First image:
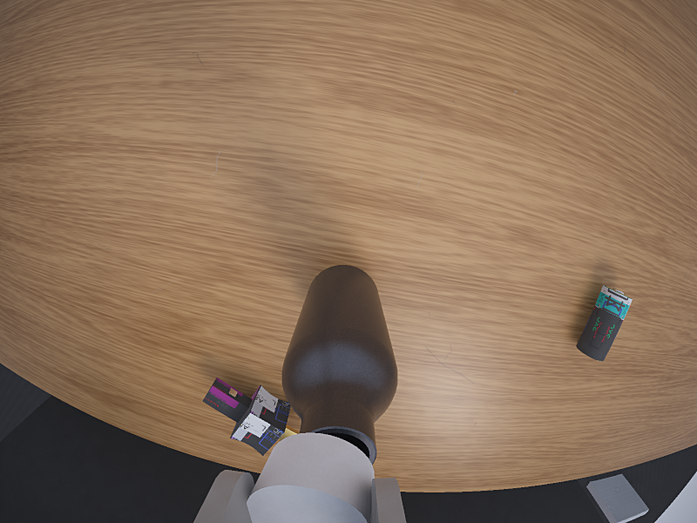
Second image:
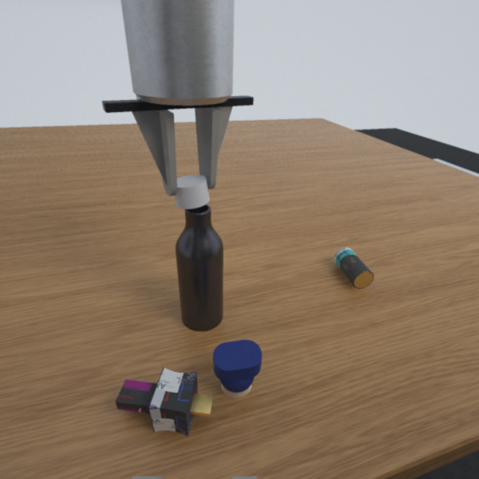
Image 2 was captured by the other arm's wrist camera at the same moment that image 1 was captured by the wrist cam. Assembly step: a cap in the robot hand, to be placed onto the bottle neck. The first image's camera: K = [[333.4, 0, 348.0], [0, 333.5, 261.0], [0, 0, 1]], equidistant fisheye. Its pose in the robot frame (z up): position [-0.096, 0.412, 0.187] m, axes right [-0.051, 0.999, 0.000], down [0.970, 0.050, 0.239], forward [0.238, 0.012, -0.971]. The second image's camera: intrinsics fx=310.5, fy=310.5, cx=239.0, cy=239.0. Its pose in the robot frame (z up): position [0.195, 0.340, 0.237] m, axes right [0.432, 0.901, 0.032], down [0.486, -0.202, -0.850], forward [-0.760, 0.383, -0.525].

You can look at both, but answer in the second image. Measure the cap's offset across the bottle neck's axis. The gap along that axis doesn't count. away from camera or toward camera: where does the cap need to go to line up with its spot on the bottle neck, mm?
away from camera, 0.9 mm
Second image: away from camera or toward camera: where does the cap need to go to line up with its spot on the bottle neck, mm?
away from camera, 0.9 mm
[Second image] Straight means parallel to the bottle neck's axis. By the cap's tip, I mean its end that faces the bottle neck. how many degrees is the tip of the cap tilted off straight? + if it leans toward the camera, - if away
+1.7°
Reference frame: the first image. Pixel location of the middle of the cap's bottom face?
(321, 471)
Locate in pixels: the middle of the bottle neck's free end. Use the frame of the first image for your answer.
(336, 455)
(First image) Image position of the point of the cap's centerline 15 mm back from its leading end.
(308, 514)
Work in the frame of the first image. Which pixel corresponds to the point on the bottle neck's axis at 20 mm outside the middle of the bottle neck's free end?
(334, 515)
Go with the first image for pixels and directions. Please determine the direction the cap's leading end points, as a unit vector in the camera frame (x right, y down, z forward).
[0.12, -0.16, 0.98]
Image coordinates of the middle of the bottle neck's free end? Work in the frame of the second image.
(197, 208)
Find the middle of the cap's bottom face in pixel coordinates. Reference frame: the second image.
(193, 201)
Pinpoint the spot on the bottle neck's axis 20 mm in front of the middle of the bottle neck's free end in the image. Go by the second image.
(196, 185)
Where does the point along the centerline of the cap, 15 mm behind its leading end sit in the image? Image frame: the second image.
(189, 184)
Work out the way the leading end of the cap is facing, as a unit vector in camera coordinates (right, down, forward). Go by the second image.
[0.11, 0.85, 0.51]
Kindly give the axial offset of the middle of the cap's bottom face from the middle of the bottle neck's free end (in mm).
6.3 mm
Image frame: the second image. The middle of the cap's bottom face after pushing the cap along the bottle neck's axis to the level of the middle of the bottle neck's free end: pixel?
(193, 208)
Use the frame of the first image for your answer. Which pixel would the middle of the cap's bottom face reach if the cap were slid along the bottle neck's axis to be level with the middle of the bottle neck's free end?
(322, 454)
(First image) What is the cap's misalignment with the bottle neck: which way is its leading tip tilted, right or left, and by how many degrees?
Right, 7.2 degrees
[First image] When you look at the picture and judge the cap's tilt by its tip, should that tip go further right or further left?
The tip should go further left.
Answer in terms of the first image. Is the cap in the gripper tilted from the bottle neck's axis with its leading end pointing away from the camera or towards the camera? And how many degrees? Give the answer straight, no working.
Away, 3.9°
